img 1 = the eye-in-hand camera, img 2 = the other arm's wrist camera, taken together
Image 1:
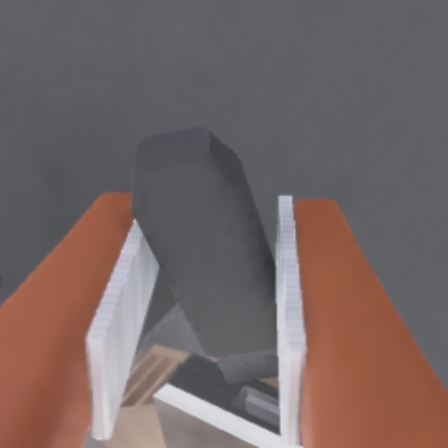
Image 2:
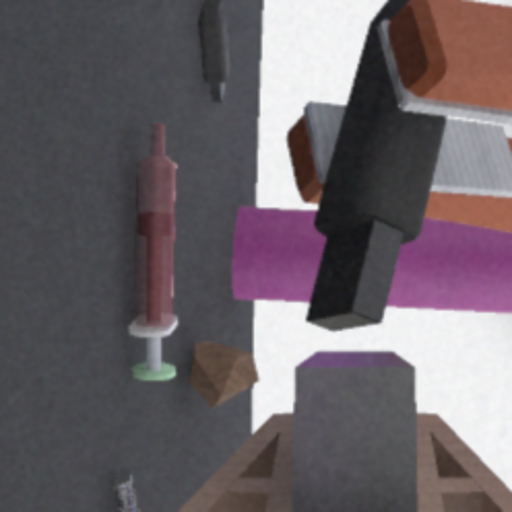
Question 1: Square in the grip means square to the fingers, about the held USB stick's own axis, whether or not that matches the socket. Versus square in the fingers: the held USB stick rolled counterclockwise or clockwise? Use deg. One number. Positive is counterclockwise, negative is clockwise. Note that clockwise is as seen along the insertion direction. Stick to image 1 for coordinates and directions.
+3
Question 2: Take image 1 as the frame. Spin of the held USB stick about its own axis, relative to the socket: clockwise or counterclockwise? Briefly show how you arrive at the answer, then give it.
Across its tip, its midline runs from [228, 372] to [297, 362]
Matched to the socket, that would run from [233, 355] to [294, 380]
So it's rolled about 32° counterclockwise
Answer: Counterclockwise
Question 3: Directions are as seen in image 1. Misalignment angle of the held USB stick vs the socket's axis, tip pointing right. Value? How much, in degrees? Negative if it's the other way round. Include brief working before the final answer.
Tip at [262, 367]
30 mm back along its center line: [215, 253]
If it were straight, that would be at [244, 222]
The difference has a component of 31.8 px left
At about 7.01 px/mm, that's 31.8 / 7.01 = 4.5 mm
Its tail end leans asin(4.5 / 30) = 9° that way, so its tip points right
Answer: +9
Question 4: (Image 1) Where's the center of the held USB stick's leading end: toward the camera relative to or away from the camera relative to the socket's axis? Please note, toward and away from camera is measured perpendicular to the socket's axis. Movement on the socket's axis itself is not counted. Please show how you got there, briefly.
Image 1: tip at [262, 367], socket at [267, 408]
Image 2: tip at [341, 323], socket at [355, 386]
Let g be the gap along the axis, d the offset away from image 1's camera, and s the offset to the right in image 1
s ≈ 0.1 mm
In image 1 it looks 6.4 mm out along the axis: 0.64 g + 0.77 d = 6.4
In image 2 it looks 7.7 mm out along the axis: 0.98 g + 0.11 d - 0.15 s = 7.7
Solving: g = 7.7 mm, d = 2.0 mm
Answer: Away
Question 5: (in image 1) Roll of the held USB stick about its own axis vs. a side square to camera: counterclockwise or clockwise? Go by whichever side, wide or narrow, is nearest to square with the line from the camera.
Clockwise
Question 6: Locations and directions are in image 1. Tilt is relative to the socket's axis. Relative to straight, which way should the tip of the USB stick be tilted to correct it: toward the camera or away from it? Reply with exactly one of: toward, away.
toward
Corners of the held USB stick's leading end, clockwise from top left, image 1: [228, 360], [296, 350], [298, 374], [228, 384]
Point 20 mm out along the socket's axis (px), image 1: [256, 321]
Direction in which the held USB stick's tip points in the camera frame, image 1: [0.23, 0.73, 0.64]
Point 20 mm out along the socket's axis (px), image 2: [355, 231]
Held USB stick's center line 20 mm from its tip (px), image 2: [378, 176]
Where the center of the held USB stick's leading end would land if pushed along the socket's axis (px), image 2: [341, 384]
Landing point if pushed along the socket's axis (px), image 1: [266, 398]
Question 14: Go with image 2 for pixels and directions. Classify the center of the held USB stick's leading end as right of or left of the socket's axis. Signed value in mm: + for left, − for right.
+1.6
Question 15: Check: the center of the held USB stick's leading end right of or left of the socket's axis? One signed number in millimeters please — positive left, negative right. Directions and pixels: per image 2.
+1.6
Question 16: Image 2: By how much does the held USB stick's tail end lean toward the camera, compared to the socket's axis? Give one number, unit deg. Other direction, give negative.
+1
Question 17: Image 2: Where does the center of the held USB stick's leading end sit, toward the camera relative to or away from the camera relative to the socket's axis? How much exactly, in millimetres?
1.1 mm toward
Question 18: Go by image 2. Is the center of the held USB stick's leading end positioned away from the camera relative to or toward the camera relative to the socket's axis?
Toward
